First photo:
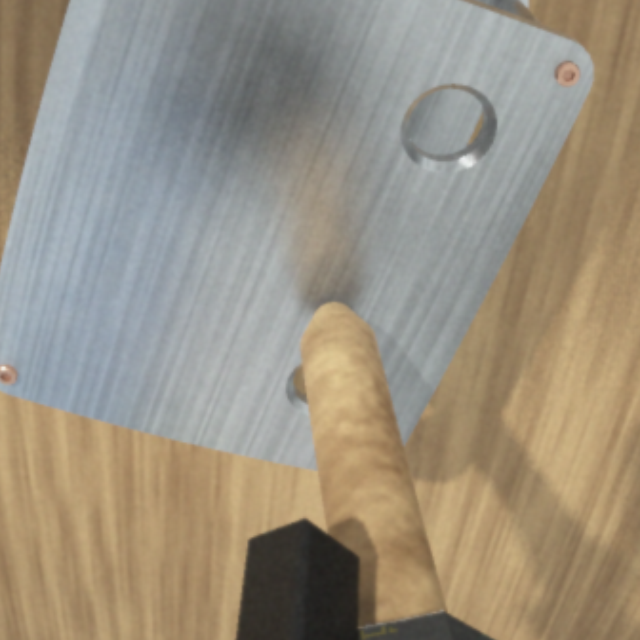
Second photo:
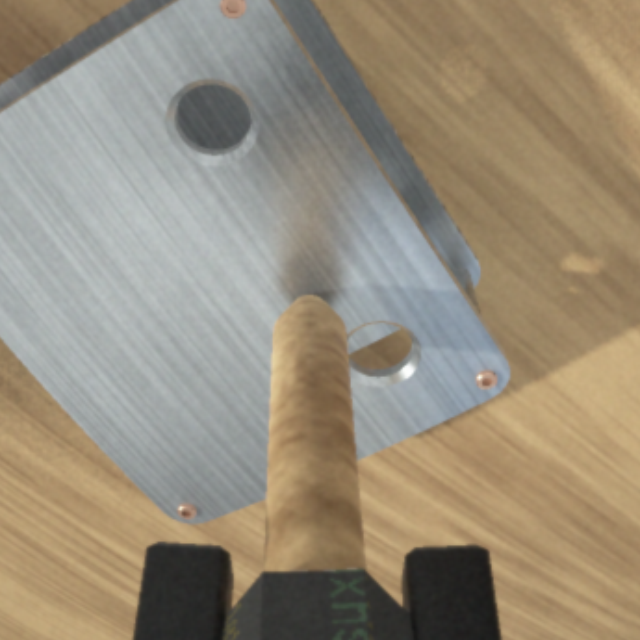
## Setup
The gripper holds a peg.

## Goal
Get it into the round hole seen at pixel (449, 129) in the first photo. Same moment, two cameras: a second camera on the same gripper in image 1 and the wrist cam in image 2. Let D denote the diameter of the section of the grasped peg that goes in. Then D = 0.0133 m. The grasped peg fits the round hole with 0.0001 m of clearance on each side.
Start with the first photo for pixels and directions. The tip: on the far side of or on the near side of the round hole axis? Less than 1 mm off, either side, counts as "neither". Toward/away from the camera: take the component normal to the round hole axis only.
far side
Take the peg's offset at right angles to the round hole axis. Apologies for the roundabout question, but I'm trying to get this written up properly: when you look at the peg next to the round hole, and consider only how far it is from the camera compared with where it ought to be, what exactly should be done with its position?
Move it closer to the camera
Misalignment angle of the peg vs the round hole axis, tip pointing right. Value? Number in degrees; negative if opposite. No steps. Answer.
-1
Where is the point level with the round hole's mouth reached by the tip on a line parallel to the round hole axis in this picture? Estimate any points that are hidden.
[332, 313]
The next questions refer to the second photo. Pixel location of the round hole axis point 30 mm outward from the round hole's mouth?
[187, 201]
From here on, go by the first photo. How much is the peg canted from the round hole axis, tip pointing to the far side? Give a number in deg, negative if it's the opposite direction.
-1
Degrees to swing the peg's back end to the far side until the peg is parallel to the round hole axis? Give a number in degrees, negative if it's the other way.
-1
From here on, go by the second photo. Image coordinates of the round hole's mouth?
[211, 123]
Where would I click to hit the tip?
[309, 310]
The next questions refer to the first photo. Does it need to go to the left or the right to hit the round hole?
right
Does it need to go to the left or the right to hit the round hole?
right
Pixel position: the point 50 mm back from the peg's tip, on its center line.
[375, 526]
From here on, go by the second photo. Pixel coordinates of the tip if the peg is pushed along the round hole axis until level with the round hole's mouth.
[309, 306]
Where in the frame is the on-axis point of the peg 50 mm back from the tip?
[313, 495]
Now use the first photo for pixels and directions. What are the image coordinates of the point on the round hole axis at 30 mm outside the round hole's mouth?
[491, 219]
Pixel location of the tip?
[333, 317]
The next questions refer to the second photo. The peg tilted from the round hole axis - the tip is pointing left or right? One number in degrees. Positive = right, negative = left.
-1
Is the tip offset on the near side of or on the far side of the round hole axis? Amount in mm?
far side, 35 mm
